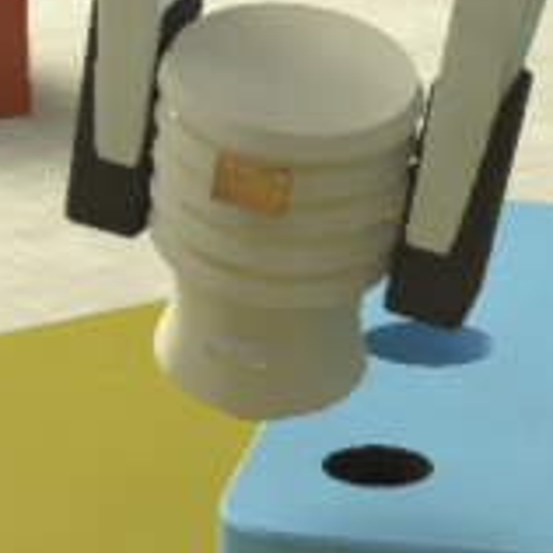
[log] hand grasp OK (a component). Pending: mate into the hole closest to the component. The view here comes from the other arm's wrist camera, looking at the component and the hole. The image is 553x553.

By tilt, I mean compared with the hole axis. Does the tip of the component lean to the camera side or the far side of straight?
It leans to the far side, by 18°.
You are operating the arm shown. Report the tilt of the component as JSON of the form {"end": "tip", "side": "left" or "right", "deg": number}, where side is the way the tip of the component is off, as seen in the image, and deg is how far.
{"end": "tip", "side": "left", "deg": 5}
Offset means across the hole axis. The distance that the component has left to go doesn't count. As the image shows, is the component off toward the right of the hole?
No
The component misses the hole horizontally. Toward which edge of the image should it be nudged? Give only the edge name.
right
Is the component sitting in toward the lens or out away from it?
in
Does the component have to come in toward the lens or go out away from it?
out
